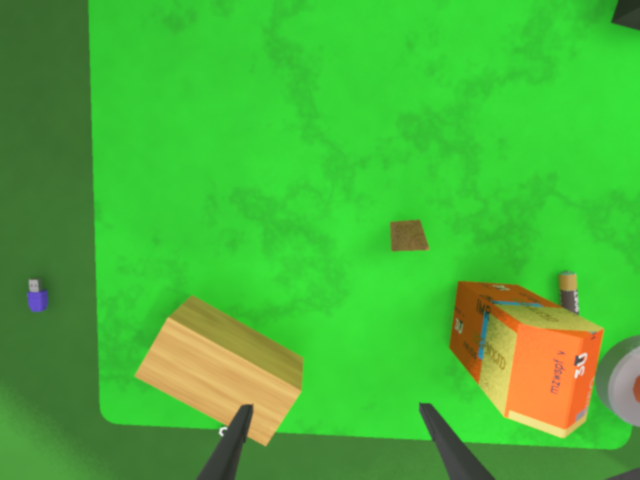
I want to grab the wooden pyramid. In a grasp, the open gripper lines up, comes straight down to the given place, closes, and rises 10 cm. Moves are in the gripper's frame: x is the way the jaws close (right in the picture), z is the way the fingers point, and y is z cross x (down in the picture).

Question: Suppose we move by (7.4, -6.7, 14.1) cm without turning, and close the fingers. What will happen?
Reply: The fingers miss it, and close on air.

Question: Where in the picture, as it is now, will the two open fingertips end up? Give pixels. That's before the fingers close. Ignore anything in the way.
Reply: (368, 229) and (464, 229)
